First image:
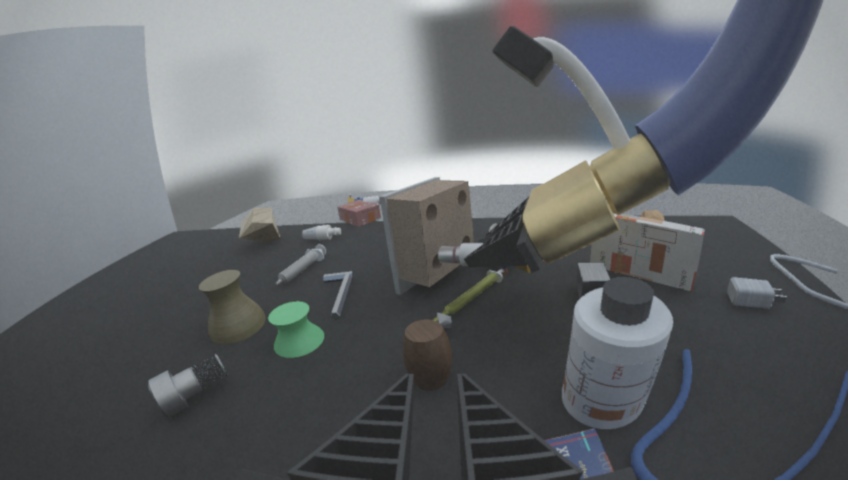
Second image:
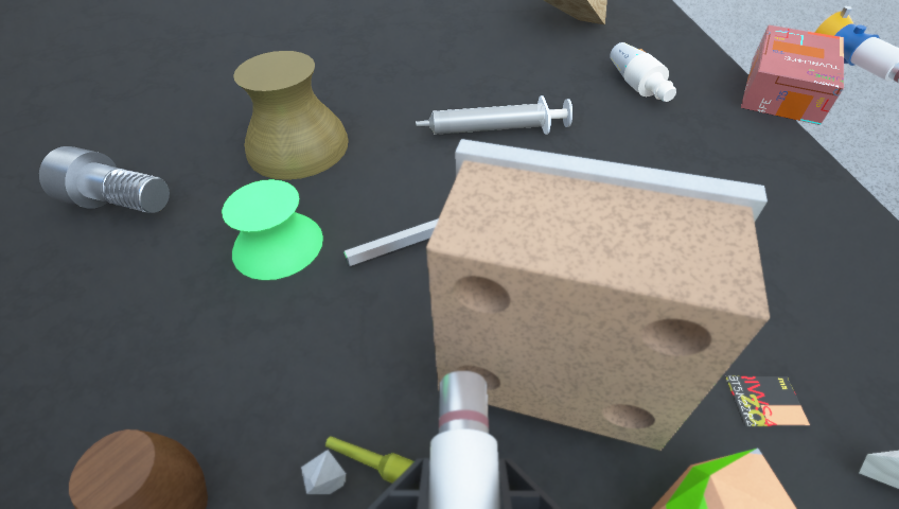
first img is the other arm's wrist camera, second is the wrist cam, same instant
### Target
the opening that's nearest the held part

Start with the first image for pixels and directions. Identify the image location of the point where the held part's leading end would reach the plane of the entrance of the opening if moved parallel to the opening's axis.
(434, 253)
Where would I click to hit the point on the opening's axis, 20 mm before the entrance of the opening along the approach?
(456, 266)
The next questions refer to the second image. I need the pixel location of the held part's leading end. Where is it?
(463, 382)
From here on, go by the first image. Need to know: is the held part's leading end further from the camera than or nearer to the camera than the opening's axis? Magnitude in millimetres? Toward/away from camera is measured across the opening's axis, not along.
nearer, 7.3 mm
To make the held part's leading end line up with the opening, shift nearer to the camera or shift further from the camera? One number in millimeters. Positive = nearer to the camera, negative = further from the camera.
-7.3
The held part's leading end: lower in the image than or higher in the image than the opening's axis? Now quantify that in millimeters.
higher, 6.8 mm
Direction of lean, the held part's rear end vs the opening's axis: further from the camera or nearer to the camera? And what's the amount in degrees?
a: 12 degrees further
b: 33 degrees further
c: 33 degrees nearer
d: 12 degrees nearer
a
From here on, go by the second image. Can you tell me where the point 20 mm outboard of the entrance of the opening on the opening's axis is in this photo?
(461, 435)
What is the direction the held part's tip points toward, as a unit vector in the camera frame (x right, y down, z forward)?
[0.01, -0.70, 0.71]
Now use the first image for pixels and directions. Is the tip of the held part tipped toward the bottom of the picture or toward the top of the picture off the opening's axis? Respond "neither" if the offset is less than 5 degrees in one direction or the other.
down
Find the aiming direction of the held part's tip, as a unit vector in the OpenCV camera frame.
[-0.91, 0.02, 0.42]
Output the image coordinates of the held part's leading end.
(441, 255)
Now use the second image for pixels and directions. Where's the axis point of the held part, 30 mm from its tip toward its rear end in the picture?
(464, 483)
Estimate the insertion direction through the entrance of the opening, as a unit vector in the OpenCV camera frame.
[0.28, -0.72, 0.63]
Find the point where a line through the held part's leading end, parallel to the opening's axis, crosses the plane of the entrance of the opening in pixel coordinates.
(469, 361)
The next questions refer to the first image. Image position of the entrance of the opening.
(437, 262)
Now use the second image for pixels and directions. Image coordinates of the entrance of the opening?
(477, 378)
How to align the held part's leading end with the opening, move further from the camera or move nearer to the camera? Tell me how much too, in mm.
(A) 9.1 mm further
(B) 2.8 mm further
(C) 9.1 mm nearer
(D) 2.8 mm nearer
A
